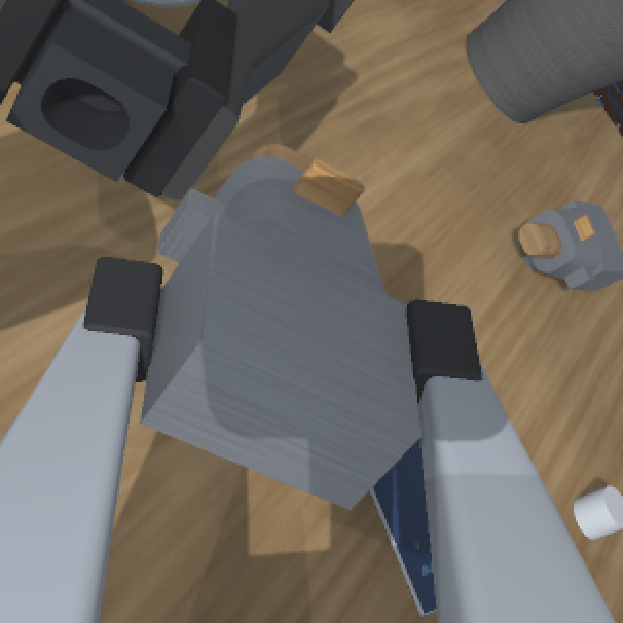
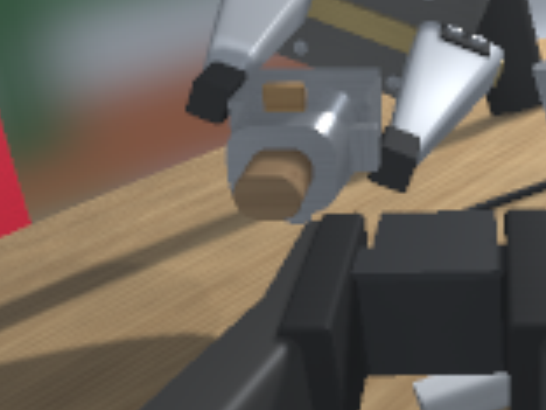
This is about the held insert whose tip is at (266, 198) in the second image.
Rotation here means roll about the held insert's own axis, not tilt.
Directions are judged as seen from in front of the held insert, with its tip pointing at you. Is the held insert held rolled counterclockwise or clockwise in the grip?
counterclockwise

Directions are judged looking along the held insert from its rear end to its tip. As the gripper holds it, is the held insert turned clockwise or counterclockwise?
clockwise

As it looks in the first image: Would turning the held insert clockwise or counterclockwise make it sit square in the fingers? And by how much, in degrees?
counterclockwise, 21.5°

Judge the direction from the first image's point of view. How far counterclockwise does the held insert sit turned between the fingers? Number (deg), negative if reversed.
-21.5
